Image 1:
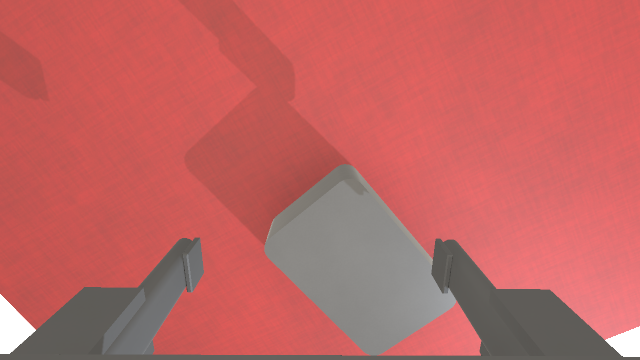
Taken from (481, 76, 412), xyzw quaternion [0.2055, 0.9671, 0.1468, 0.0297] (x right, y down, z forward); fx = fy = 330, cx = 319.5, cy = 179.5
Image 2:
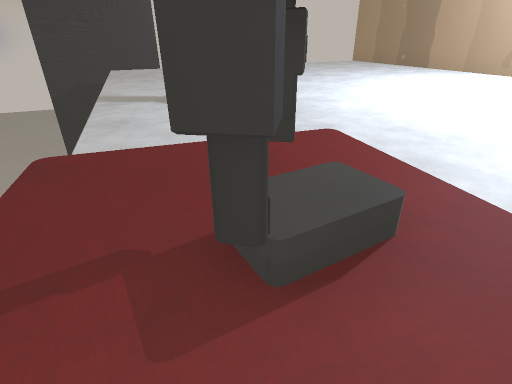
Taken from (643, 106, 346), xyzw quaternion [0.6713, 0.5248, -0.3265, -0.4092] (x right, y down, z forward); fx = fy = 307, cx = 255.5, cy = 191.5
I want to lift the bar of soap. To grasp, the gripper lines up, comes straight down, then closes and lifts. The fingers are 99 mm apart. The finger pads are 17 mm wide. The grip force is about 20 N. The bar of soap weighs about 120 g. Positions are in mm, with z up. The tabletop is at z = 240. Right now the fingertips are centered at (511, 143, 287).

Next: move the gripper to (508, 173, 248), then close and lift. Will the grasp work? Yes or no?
No

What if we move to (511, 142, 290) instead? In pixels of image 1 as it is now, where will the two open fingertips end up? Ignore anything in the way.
(198, 257) and (434, 258)

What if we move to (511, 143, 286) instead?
(203, 254) and (432, 255)

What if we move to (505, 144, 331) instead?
(171, 326) and (499, 327)

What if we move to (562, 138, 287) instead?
(97, 288) and (320, 289)

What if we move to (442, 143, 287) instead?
(349, 194) and (593, 195)
